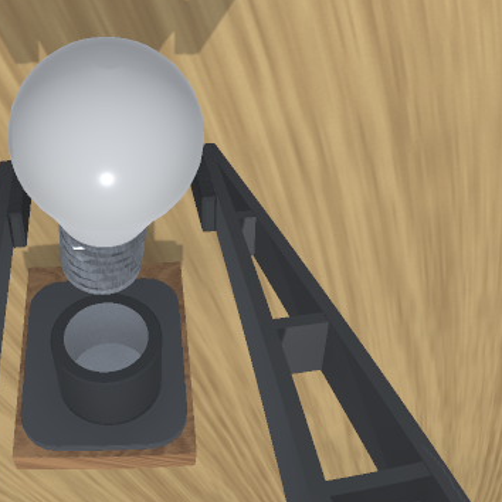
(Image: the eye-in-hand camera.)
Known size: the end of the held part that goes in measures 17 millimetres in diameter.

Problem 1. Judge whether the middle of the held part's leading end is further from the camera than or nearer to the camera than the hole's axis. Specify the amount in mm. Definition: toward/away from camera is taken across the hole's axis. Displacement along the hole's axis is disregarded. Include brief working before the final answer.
Leading end at (101, 262), hole at (106, 336)
Gap along the axis ≈ 18.3 mm
Pushed straight in, it lands at (106, 313)
Its miss has a component of 22.4 px further from the camera
Scale that way ≈ 3.67 px/mm
Offset = 22.4 / 3.67 = 6.1 mm
Final answer: 6.1 mm further
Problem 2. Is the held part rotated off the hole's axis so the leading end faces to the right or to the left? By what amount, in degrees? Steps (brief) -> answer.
Leading end at (101, 262)
50 mm back along its center line: (107, 74)
If it were straight, that would be at (82, 59)
The difference has a component of 23.7 px to the right
At about 6.39 px/mm, that's 23.7 / 6.39 = 3.7 mm
Its back end leans asin(3.7 / 50) = 4° that way, so its leading end points to the left
Final answer: 4° left
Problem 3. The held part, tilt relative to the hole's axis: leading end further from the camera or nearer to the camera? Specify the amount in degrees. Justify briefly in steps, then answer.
If it were straight, the held part would be seen about 40° from end-on
It's seen about 35° from end-on
Its back end leans 40 - 35 = 5° nearer to the camera, so its leading end points further from the camera
Final answer: 5° further
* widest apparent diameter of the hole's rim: 84 px
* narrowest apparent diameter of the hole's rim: 69 px
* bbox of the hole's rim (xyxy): [64, 302, 148, 371]
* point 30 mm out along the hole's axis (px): (97, 248)
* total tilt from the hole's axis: 7°
